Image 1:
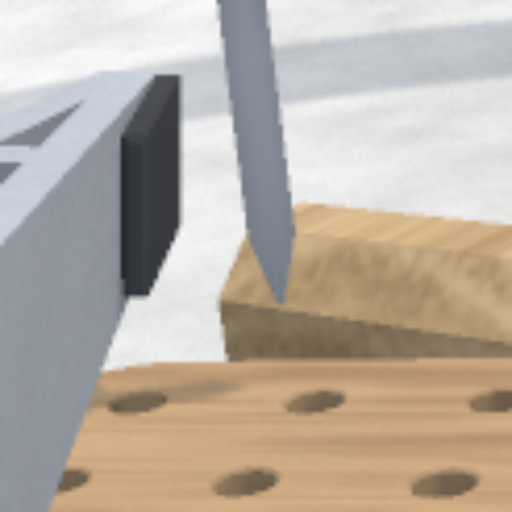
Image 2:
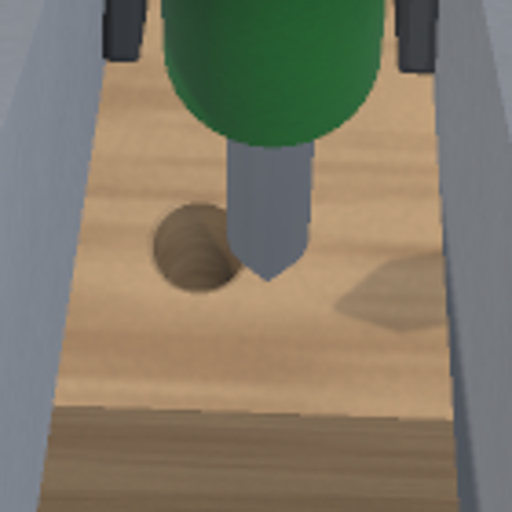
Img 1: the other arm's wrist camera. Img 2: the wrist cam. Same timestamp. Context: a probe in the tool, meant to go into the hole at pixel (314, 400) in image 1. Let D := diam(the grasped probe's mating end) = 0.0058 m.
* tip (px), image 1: (280, 303)
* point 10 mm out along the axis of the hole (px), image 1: (303, 320)
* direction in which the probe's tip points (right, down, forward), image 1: [0.11, 0.98, 0.15]
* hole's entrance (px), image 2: (199, 244)
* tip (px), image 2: (267, 275)
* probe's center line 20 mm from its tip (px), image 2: (269, 173)
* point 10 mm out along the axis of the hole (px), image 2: (198, 192)
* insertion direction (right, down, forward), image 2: [0.02, 0.55, 0.83]
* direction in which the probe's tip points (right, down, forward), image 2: [0.02, 0.53, 0.85]
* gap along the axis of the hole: 9.9 mm
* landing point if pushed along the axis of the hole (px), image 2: (265, 324)
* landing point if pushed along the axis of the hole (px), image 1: (291, 381)
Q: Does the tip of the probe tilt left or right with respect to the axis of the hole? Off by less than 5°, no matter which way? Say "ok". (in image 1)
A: ok
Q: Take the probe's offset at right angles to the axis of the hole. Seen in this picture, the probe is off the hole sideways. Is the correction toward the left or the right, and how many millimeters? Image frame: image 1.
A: Toward the right, 2.4 mm
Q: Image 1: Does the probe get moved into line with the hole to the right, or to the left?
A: right
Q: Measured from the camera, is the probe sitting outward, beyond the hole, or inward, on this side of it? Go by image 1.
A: Outward
